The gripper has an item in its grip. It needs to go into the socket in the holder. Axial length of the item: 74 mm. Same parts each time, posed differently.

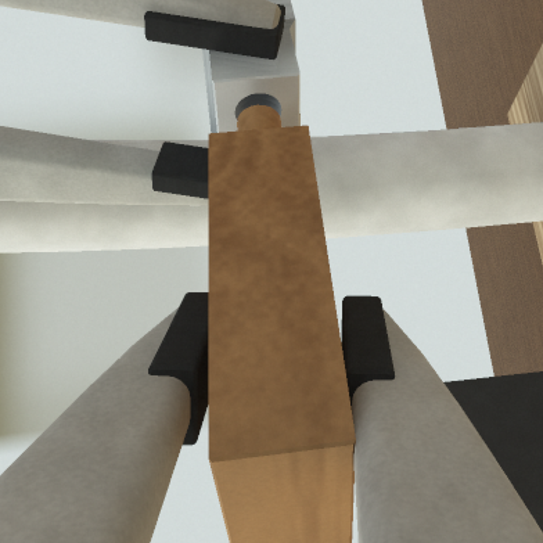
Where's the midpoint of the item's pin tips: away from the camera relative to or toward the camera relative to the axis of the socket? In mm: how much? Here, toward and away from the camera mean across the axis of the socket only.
0.1 mm toward
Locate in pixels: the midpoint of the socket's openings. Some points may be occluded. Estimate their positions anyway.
(260, 145)

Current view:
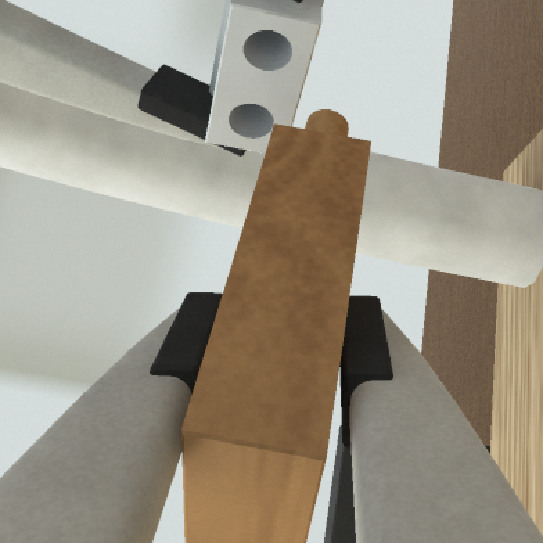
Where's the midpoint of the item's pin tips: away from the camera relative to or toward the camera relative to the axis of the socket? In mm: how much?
13.9 mm away
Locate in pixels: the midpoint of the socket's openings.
(259, 87)

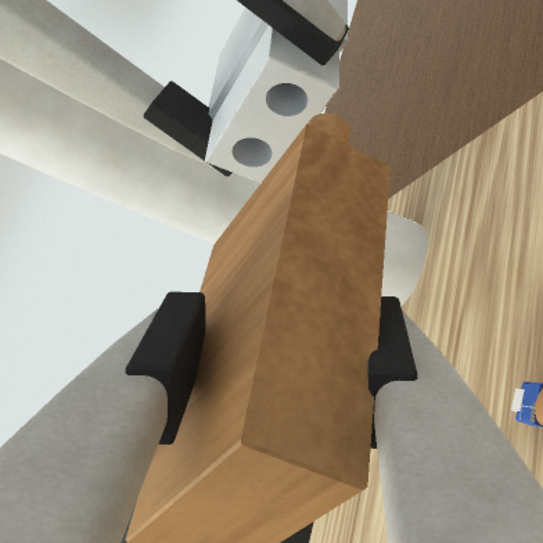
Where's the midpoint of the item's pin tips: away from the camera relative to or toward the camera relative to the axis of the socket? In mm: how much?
6.8 mm toward
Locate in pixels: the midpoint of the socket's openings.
(268, 127)
